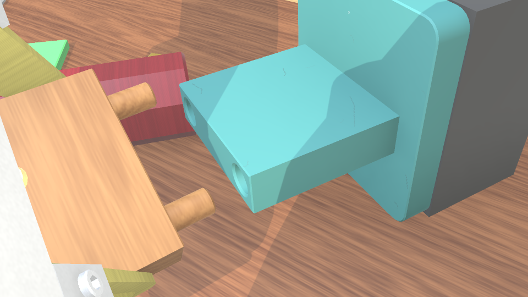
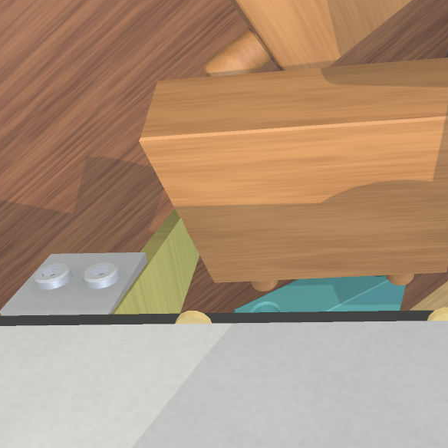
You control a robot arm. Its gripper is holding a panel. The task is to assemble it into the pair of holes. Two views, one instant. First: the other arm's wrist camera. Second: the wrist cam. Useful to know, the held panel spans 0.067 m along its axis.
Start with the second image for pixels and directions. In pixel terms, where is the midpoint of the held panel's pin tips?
(331, 276)

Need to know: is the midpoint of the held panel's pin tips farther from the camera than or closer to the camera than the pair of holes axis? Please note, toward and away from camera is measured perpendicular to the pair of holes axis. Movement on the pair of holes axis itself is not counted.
closer

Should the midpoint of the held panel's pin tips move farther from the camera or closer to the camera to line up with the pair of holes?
farther

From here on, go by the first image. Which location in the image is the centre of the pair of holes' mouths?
(212, 143)

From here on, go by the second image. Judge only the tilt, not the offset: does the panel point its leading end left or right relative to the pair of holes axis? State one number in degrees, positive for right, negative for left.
4

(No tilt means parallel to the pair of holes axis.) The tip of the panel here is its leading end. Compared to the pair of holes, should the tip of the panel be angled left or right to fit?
Left.

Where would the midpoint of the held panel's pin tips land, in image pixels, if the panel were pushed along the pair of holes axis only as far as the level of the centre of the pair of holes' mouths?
(331, 293)

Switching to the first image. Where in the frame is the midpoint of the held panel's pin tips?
(179, 144)

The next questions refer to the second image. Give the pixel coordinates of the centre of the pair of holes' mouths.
(323, 289)

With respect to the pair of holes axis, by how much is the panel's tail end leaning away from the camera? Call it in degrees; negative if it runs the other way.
-1

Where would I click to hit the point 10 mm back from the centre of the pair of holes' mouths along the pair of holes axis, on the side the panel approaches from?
(323, 272)

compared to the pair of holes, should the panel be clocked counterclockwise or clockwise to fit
counterclockwise

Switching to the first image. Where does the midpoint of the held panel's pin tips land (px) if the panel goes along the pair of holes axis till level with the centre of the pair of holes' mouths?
(209, 134)

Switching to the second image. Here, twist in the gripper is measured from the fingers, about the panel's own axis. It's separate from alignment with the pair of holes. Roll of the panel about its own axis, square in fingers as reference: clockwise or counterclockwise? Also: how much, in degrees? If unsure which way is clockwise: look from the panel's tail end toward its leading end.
0°

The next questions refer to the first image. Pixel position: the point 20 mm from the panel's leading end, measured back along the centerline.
(117, 171)

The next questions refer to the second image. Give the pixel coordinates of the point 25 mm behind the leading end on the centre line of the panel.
(324, 227)

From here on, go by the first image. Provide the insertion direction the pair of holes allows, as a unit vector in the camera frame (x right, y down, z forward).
[0.88, -0.34, 0.34]
